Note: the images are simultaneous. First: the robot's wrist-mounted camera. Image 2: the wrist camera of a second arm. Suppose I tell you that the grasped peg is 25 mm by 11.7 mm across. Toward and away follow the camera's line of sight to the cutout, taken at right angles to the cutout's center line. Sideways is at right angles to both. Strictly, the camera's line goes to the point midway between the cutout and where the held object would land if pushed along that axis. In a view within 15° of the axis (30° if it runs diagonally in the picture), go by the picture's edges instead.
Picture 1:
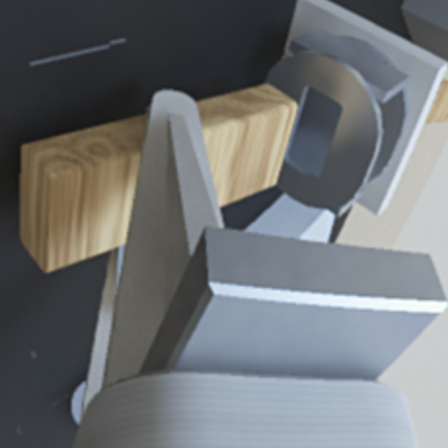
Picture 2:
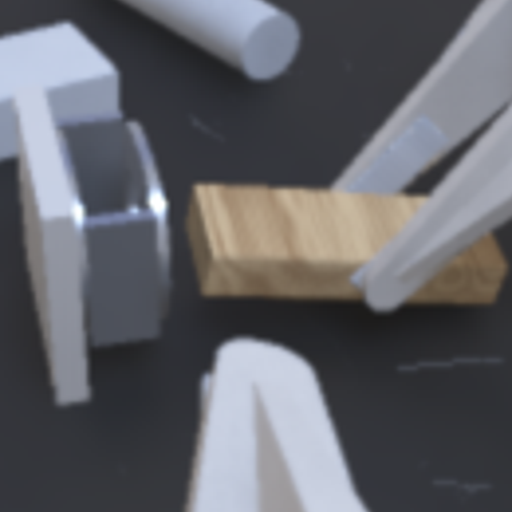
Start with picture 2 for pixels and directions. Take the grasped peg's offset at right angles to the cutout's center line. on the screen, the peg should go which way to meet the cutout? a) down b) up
b
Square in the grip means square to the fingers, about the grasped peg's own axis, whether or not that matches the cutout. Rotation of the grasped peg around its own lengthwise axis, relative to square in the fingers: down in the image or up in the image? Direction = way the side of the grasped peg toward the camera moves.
down
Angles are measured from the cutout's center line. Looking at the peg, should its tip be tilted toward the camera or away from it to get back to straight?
away
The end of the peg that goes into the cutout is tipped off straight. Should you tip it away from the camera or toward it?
away
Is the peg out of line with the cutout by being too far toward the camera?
No
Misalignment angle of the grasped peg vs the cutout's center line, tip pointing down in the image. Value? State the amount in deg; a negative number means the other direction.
-8.7
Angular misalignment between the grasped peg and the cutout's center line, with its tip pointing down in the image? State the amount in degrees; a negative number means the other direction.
-8.7
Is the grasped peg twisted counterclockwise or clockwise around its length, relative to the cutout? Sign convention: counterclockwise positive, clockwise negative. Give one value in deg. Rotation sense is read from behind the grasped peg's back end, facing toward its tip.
+3.3
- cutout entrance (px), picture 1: (311, 134)
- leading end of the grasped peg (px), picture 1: (269, 135)
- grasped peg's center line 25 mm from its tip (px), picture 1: (193, 160)
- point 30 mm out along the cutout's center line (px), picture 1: (239, 181)
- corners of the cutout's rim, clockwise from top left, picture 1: (305, 83), (344, 105), (317, 182), (282, 160)
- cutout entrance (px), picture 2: (148, 218)
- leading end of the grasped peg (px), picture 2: (199, 238)
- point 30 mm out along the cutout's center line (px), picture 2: (288, 202)
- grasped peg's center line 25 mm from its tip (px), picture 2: (312, 242)
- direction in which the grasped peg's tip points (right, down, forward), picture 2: [-0.96, 0.01, -0.28]
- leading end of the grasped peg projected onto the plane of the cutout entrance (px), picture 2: (149, 245)
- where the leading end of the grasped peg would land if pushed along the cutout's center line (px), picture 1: (293, 121)
